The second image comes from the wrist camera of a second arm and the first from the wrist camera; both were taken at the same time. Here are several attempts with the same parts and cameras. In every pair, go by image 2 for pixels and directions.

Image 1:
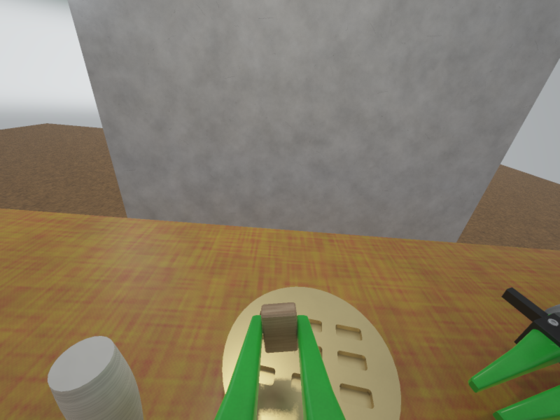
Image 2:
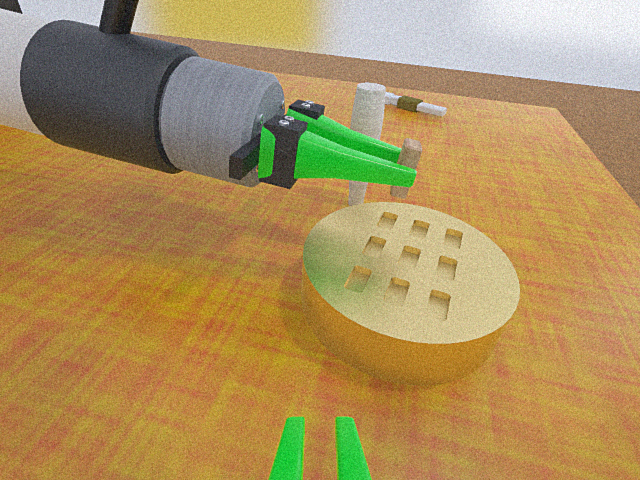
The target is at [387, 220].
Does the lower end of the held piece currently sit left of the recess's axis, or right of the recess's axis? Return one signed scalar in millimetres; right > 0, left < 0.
2.3
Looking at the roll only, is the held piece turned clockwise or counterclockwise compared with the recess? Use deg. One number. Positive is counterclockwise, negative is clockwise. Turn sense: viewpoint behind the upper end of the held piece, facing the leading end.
11.1
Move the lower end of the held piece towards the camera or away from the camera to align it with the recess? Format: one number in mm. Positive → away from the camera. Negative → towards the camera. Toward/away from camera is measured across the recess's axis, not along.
11.0
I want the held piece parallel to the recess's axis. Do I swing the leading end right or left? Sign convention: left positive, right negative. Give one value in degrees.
-5.9
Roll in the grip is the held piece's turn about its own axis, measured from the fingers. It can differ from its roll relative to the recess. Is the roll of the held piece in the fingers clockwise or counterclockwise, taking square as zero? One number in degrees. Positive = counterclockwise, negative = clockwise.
2.1
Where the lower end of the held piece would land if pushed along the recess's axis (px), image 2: [389, 231]

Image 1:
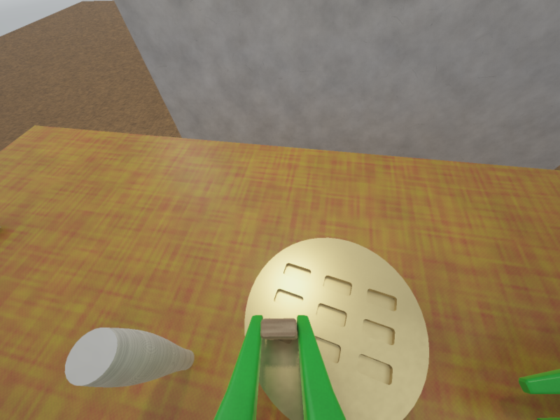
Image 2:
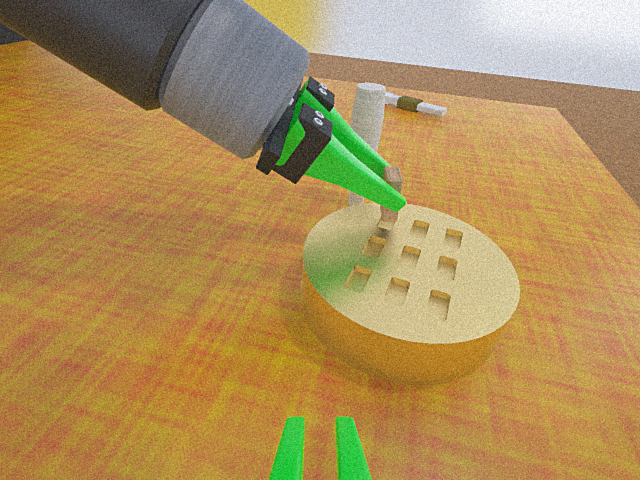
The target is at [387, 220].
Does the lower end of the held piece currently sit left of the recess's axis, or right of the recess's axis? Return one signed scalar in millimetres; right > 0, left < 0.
-0.3
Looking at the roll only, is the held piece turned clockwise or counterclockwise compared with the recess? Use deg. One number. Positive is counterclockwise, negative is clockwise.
19.9
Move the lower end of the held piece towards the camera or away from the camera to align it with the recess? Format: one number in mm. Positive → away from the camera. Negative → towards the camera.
2.6
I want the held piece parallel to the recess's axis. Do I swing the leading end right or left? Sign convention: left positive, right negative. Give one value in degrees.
3.9
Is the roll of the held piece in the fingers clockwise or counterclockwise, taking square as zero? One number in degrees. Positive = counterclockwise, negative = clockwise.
0.5
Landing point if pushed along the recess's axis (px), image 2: [386, 222]

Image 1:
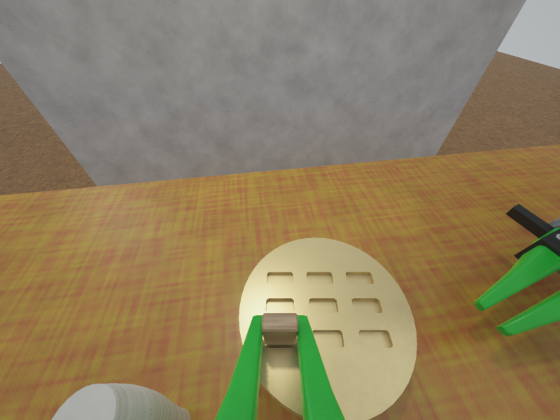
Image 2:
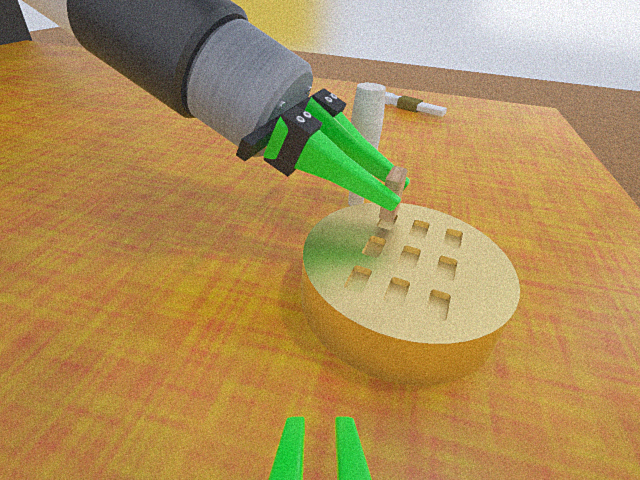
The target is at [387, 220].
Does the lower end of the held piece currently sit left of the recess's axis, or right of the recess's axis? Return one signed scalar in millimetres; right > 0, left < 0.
0.0
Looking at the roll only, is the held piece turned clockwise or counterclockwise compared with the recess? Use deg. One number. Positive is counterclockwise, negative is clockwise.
0.0
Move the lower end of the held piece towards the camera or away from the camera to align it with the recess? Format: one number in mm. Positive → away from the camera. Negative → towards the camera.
0.0
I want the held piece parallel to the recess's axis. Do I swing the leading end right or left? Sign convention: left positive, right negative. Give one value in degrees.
0.0
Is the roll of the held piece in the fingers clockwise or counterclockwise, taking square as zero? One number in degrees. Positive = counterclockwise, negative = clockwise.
0.0
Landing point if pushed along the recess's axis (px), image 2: [387, 220]
